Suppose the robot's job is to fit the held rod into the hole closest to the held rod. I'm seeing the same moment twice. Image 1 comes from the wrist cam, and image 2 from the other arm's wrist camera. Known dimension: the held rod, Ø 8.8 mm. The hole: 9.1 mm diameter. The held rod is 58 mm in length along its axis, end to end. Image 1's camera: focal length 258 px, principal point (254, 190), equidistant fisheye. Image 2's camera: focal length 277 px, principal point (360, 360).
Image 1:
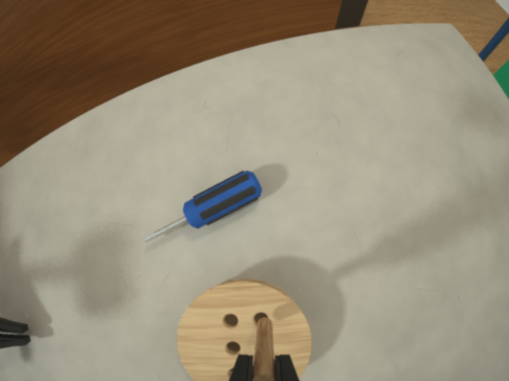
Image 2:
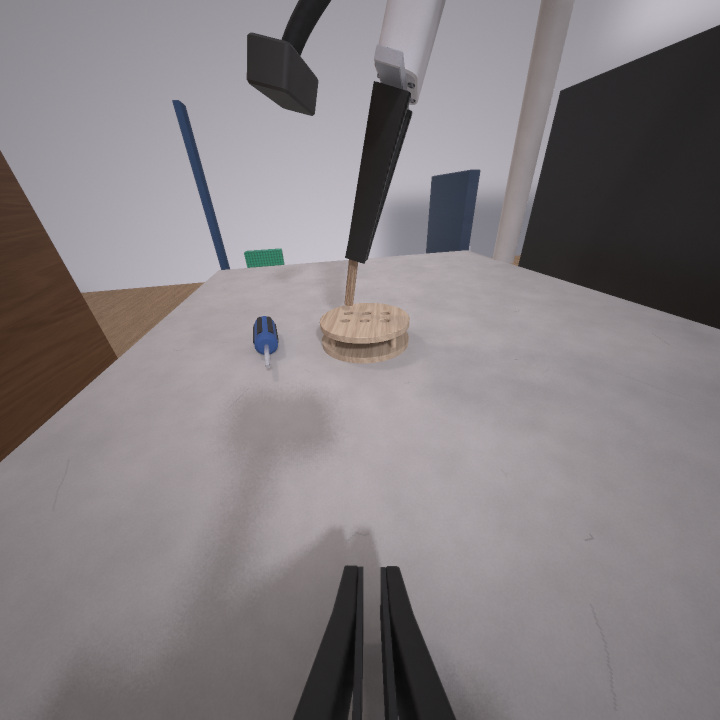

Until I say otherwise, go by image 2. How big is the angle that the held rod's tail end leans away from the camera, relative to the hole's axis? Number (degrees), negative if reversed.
-3

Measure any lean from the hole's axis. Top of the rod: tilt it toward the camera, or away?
Away

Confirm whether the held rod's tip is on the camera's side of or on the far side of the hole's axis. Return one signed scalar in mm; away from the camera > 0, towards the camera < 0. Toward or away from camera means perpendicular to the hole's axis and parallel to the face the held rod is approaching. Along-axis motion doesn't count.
1.9

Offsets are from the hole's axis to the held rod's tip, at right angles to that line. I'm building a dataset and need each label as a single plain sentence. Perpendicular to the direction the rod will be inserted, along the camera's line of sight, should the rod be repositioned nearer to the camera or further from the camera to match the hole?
It should be repositioned nearer to the camera.

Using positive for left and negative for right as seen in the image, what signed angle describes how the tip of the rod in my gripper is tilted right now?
9°

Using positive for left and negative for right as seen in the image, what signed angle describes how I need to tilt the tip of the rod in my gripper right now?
-9°

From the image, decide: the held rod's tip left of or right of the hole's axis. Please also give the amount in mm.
1.4 mm right
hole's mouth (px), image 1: (261, 319)
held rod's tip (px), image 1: (264, 324)
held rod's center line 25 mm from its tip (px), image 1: (264, 344)
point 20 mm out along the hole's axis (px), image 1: (260, 327)
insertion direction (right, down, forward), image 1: [0.03, 0.26, 0.96]
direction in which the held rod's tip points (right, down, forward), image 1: [0.04, 0.10, 0.99]
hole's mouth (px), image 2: (347, 313)
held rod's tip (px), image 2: (348, 304)
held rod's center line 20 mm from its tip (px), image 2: (350, 284)
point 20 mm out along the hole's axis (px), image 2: (346, 293)
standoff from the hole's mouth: 8.2 mm
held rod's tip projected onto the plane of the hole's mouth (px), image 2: (349, 312)
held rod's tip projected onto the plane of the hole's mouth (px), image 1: (264, 321)

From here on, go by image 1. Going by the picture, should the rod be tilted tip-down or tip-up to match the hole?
tip-down

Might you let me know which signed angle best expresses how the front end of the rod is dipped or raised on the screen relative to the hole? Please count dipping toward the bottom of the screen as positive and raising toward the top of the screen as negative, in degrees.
-10°
